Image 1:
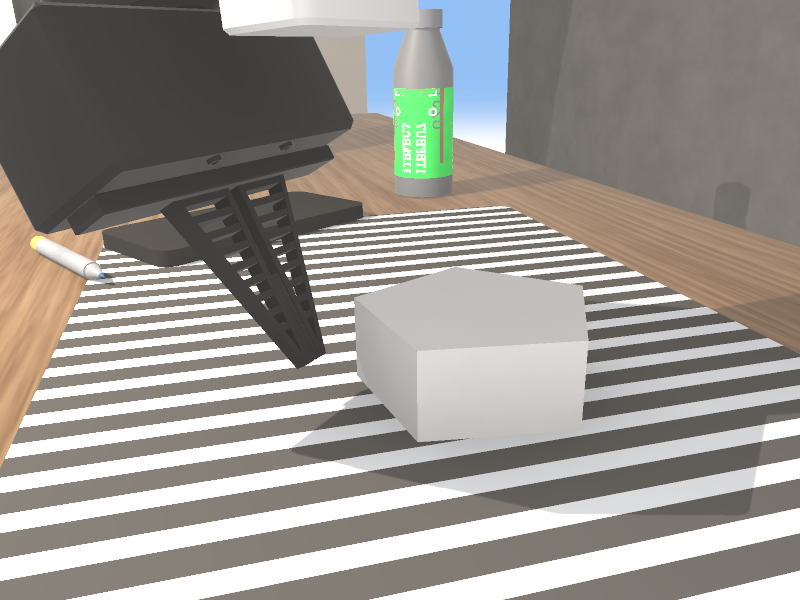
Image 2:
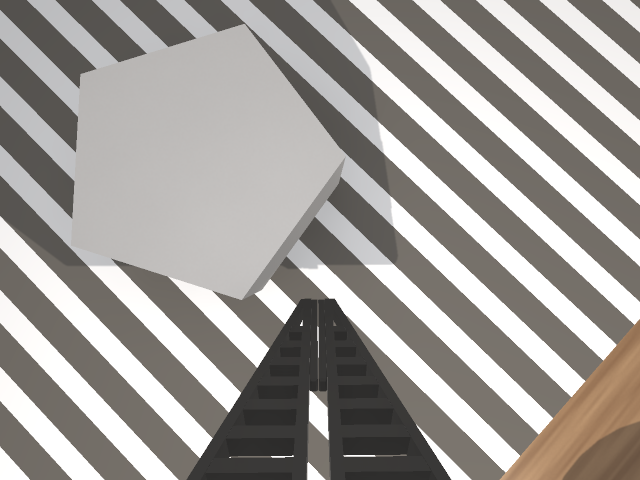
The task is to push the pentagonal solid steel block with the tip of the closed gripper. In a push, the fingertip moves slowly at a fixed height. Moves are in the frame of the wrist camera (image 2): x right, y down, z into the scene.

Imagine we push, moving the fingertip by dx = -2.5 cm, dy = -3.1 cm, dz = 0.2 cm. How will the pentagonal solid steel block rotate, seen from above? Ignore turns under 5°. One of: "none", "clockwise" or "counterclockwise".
none

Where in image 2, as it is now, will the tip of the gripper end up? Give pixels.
(245, 213)

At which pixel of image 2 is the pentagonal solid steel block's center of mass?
(215, 172)
